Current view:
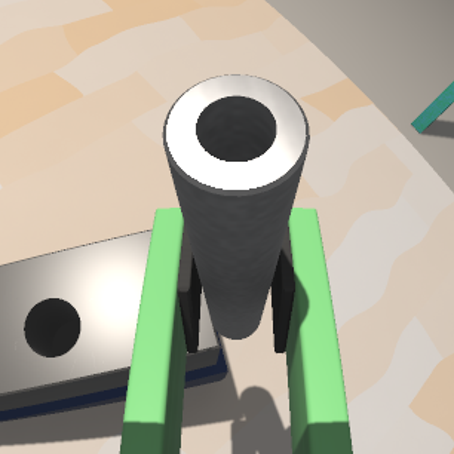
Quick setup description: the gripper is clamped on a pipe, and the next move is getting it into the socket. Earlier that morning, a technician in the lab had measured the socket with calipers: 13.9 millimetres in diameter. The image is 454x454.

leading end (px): (236, 315)
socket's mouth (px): (51, 327)
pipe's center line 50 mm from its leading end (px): (236, 232)
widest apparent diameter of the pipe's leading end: 50 px
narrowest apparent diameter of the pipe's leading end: 49 px
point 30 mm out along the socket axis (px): (0, 288)
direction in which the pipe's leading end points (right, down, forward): [0.00, 0.29, 0.96]
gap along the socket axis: 2.6 mm
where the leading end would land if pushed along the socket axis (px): (235, 317)

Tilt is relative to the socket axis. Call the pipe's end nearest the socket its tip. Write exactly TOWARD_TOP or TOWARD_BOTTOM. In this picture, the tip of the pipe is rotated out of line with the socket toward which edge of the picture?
TOWARD_TOP

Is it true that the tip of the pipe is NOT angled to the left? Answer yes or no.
yes

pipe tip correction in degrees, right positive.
-4

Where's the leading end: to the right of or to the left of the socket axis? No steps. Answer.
right

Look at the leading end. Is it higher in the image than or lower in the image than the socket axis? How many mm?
higher, 3.6 mm

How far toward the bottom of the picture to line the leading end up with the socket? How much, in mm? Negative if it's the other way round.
+3.6
